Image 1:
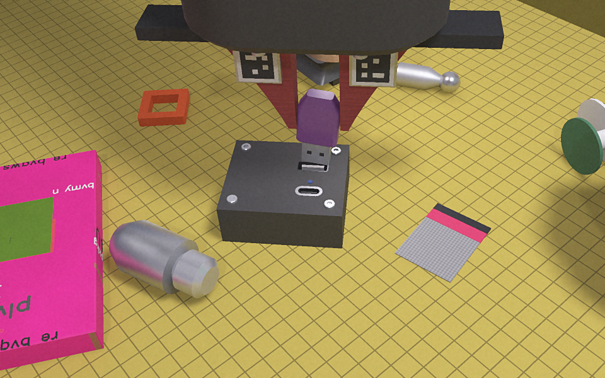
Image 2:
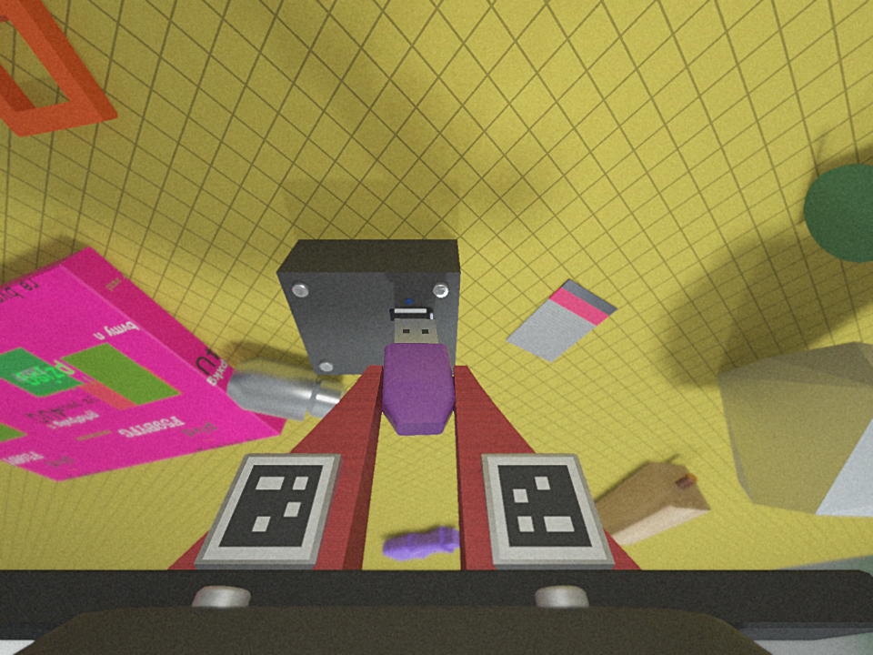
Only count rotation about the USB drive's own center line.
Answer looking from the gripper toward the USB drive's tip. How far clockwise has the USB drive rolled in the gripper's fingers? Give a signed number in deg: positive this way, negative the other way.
6
